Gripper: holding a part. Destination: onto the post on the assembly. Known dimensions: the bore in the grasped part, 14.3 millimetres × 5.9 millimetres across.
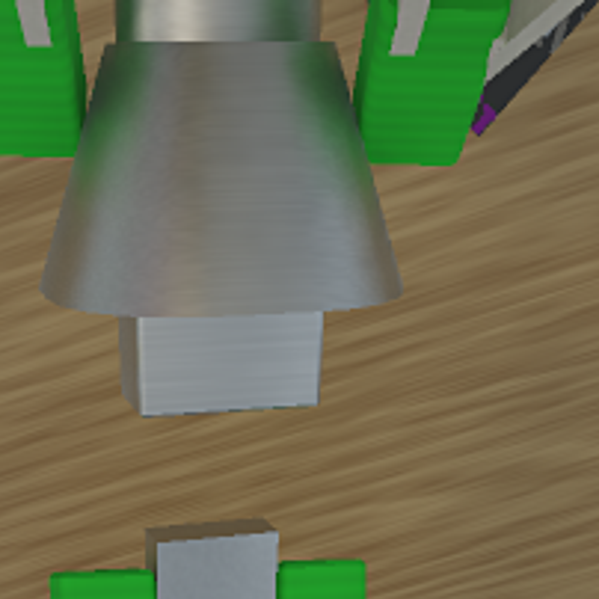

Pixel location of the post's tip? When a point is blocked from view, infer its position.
(211, 529)
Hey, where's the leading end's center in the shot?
(219, 400)
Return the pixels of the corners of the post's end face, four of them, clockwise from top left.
(144, 527), (262, 517), (278, 531), (157, 543)
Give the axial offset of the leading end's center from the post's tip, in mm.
11.7 mm
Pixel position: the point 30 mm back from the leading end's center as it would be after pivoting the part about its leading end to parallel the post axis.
(226, 44)
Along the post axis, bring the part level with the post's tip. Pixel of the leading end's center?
(217, 513)
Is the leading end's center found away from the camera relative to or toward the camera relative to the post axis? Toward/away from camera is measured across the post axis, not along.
Away
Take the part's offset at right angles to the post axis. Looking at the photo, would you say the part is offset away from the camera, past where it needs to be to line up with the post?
Yes
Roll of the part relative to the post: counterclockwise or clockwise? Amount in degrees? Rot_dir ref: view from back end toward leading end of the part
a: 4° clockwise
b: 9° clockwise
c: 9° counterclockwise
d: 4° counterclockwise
a
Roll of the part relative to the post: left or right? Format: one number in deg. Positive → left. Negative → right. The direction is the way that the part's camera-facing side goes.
4
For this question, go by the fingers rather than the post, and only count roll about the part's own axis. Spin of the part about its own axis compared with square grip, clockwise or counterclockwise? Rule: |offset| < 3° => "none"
Counterclockwise
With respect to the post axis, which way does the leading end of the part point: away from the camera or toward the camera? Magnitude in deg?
0°
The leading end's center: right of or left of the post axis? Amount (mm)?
Right, 0.6 mm
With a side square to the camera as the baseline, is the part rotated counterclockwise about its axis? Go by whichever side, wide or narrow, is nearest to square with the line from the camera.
Yes
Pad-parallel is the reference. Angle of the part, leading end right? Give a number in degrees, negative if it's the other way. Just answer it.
1
